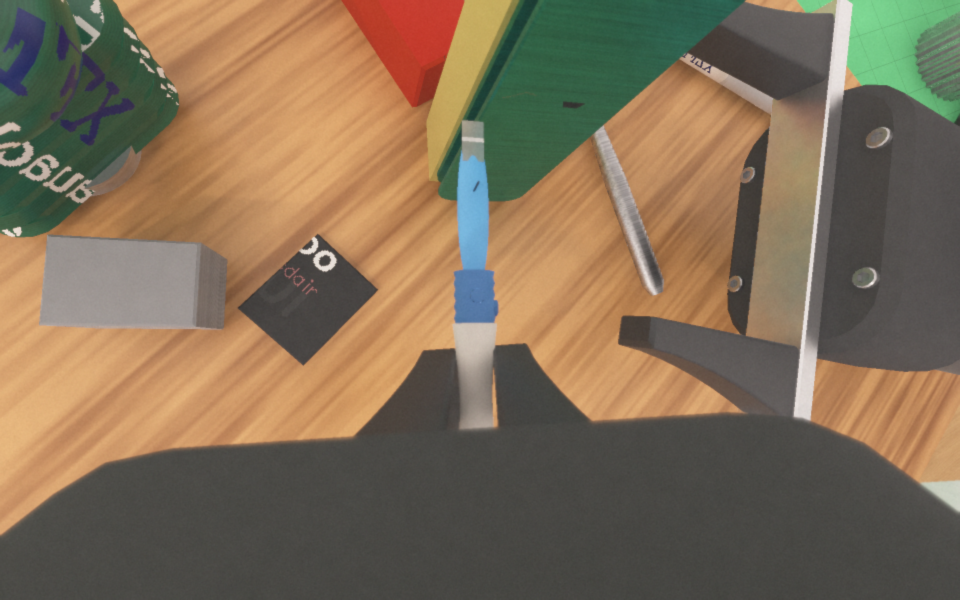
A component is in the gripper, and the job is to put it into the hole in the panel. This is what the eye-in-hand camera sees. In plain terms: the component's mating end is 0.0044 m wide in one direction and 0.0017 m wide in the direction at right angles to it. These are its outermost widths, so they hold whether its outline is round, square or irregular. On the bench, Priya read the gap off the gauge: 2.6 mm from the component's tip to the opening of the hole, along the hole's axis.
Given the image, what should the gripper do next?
Tilt the component's tail end 2.1 degrees right and 2.6 degrees away from the camera, pivoting on its tip. Twist it 3.8 degrees clockwise, as seen from its tail end. Move the component 20 mm right and 3 mm away from the camera. Then push it straight in.
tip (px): (471, 123)
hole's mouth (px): (572, 105)
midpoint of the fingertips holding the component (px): (476, 372)
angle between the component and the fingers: 66.2 degrees
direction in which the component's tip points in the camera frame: [-0.02, -0.99, 0.12]
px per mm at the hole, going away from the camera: 2.5
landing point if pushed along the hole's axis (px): (471, 110)
